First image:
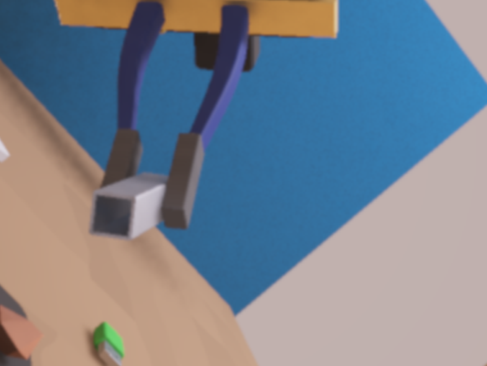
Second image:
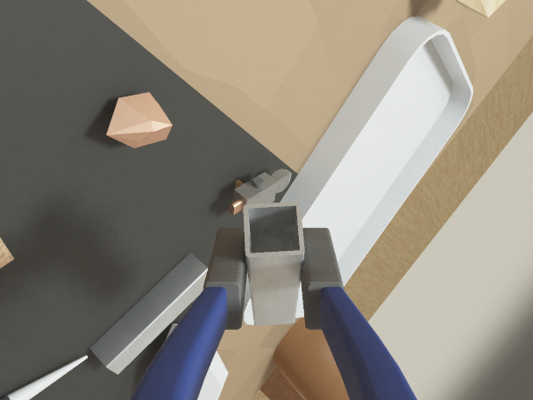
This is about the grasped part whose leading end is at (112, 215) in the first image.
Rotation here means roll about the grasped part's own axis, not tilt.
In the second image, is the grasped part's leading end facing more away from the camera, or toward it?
Away
